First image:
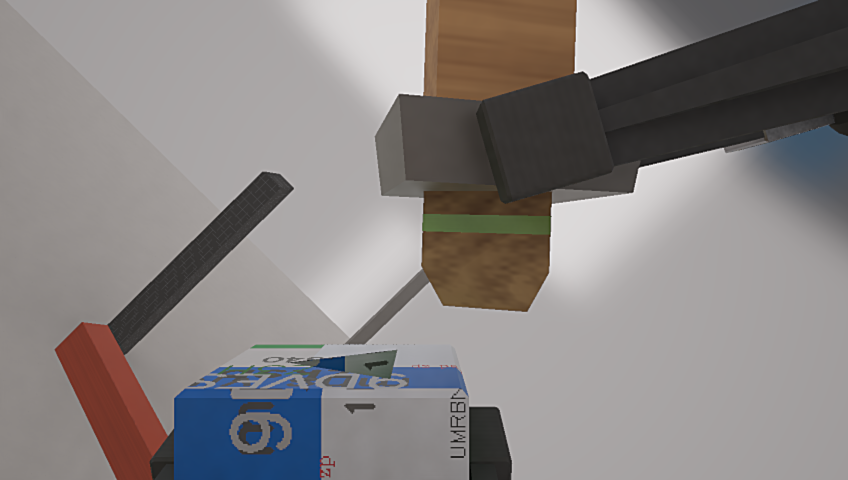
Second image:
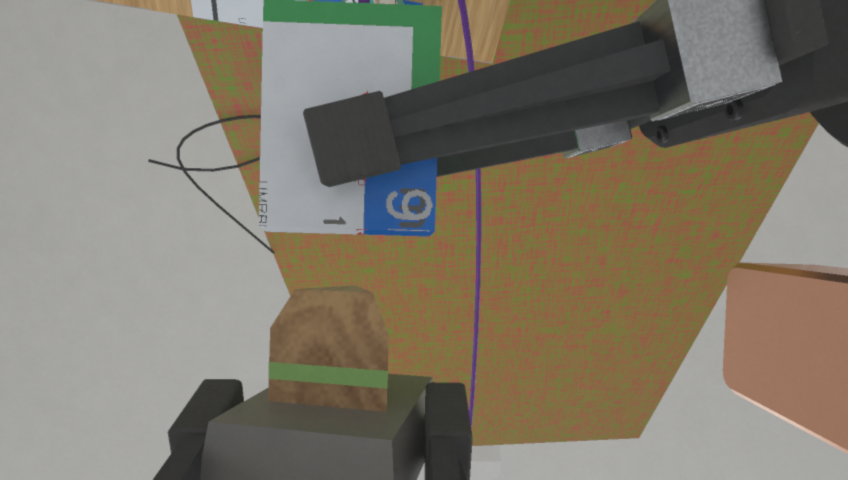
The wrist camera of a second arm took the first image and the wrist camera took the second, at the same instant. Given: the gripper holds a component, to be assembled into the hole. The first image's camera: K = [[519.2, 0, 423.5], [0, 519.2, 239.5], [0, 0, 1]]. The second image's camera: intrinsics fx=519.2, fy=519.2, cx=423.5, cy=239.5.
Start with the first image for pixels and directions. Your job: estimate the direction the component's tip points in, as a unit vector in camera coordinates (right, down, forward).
[-0.03, 1.00, 0.00]

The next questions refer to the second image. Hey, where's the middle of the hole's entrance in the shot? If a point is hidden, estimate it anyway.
[356, 232]

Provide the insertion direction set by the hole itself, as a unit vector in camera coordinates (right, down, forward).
[0.03, -1.00, -0.03]

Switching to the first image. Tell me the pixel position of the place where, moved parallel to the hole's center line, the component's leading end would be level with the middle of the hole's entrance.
[488, 362]

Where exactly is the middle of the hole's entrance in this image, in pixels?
[358, 362]

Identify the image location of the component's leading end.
[488, 306]

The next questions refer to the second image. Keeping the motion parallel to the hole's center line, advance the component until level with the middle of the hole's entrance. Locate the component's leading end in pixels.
[342, 234]

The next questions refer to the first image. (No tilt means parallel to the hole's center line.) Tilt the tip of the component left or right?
Right

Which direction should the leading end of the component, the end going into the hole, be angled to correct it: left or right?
right

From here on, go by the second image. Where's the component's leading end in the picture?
[341, 288]

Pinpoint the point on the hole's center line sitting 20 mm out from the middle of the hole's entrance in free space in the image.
[354, 311]

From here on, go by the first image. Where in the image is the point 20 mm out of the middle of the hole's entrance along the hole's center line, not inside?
[358, 259]

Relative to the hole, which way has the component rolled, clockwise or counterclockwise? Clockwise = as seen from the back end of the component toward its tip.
Counterclockwise

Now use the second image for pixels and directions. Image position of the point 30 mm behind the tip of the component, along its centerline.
[337, 437]

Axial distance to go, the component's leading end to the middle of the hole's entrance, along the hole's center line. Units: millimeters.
11 mm

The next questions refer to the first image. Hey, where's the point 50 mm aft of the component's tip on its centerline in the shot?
[497, 48]

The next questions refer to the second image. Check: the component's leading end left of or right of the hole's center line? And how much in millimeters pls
Left, 3 mm

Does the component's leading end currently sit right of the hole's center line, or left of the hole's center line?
Left
